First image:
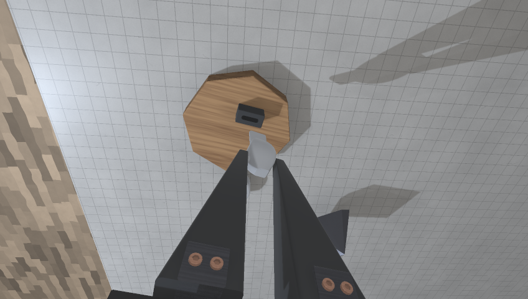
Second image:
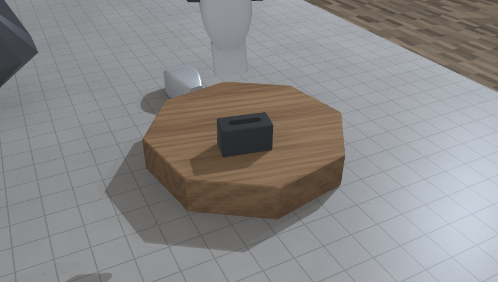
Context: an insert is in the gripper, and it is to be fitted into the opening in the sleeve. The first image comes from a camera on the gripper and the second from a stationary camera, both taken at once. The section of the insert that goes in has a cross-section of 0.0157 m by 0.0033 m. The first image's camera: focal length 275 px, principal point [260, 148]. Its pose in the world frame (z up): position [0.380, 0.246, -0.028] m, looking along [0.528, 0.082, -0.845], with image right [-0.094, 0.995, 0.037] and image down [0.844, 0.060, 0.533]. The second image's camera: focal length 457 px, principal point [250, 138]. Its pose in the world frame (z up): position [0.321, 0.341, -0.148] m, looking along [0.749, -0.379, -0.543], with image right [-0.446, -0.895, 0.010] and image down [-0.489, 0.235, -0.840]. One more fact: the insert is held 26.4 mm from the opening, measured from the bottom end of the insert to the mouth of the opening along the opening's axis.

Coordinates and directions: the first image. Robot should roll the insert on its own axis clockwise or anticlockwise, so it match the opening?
anticlockwise

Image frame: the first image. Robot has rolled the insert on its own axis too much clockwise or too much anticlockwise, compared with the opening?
clockwise

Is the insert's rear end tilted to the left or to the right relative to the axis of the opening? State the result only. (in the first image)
right

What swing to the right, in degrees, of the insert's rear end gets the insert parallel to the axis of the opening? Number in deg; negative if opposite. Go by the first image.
-2

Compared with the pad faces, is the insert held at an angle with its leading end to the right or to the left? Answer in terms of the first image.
left

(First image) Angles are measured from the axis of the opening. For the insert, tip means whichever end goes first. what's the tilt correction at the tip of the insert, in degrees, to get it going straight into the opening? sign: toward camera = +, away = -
-5°

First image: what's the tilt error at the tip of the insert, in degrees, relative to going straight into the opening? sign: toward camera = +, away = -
+5°

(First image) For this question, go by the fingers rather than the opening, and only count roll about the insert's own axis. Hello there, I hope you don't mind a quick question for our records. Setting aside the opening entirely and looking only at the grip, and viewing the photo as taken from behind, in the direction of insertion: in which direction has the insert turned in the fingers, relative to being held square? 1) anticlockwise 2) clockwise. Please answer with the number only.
2

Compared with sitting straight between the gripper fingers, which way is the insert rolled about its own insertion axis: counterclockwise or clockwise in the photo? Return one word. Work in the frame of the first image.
clockwise

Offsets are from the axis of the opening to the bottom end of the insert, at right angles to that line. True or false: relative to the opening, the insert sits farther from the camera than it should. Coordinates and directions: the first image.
True

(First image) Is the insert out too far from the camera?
Yes

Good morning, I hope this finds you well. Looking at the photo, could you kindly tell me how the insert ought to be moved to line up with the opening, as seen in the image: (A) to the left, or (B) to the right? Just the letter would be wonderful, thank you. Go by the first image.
A

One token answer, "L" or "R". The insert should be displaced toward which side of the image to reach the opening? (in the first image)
L

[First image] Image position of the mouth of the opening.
[249, 119]

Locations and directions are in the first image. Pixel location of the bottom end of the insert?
[257, 134]

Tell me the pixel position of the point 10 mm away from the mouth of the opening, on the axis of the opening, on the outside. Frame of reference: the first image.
[250, 124]

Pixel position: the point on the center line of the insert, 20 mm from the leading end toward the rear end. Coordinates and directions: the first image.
[258, 148]

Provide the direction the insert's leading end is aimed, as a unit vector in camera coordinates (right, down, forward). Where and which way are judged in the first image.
[-0.07, -0.61, 0.79]

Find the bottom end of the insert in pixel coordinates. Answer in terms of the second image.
[231, 74]

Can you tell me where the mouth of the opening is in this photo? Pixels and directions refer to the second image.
[244, 121]

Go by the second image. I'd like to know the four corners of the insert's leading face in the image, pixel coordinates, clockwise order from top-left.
[215, 74], [246, 71], [247, 73], [215, 77]

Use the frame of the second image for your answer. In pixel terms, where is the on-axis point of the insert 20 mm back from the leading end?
[227, 31]

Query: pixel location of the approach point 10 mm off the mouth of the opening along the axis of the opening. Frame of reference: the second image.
[244, 103]

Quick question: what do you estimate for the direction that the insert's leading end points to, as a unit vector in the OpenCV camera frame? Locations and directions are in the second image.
[0.07, 0.87, 0.49]

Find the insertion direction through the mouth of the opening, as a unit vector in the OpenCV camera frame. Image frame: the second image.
[-0.01, 0.84, 0.54]

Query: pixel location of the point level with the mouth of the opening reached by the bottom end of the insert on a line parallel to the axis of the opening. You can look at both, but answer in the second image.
[232, 123]

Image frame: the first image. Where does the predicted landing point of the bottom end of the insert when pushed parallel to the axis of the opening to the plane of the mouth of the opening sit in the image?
[256, 120]
